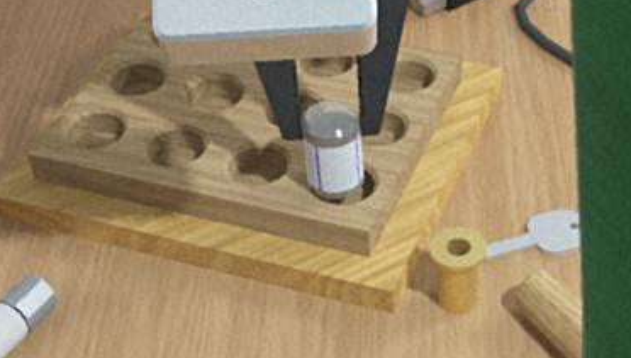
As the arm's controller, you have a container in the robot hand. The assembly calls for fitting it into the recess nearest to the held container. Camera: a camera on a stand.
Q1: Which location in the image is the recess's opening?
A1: (344, 181)

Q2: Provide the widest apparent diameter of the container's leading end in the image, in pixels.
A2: 46 px

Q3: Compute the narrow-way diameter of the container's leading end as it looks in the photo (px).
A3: 31 px

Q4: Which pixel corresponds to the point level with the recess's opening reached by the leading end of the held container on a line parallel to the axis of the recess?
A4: (336, 183)

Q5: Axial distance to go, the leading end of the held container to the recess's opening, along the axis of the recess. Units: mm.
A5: 0.5 mm

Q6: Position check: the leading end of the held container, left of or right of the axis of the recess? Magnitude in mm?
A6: left, 3.5 mm

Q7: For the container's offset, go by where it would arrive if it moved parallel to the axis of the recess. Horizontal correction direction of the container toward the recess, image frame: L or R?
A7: R

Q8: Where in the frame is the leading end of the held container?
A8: (335, 182)

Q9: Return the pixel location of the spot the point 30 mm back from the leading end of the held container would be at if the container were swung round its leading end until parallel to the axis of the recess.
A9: (331, 128)

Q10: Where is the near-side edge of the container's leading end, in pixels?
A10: (337, 198)

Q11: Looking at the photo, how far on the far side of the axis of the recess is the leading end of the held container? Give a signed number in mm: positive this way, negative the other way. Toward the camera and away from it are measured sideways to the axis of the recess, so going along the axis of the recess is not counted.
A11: -1.1

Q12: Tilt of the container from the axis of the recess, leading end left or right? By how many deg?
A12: right, 1°

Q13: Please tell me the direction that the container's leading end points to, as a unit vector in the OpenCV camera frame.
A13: [0.05, 0.72, 0.69]
